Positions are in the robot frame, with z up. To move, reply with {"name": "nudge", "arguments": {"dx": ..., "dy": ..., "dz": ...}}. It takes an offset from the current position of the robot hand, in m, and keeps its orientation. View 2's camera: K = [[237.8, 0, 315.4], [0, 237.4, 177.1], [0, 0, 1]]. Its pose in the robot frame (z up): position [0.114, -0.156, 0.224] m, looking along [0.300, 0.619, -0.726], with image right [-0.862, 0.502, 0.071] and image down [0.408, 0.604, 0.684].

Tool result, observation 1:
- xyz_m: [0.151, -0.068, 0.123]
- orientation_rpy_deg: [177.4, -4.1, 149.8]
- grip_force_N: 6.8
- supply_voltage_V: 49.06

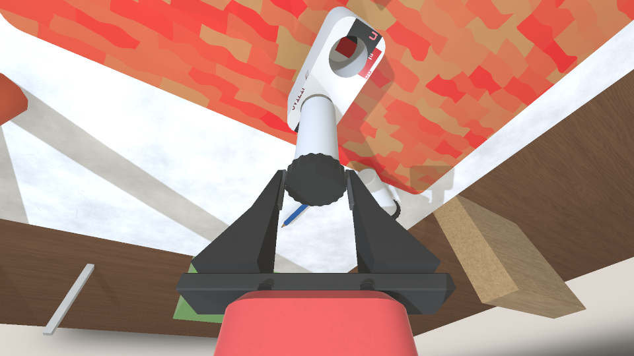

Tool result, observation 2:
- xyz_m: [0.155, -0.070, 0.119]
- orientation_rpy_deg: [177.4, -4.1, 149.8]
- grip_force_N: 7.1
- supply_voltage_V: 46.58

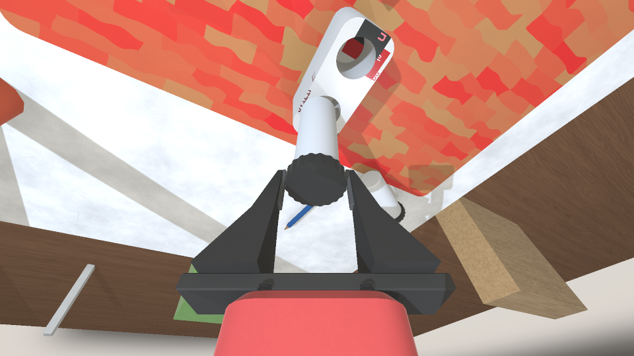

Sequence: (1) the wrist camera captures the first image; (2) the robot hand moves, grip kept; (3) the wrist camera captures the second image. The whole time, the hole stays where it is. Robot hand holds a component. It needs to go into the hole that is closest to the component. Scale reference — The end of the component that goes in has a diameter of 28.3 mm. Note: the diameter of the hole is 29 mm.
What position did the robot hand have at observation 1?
[0.151, -0.068, 0.123]

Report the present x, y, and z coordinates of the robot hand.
[0.155, -0.070, 0.119]
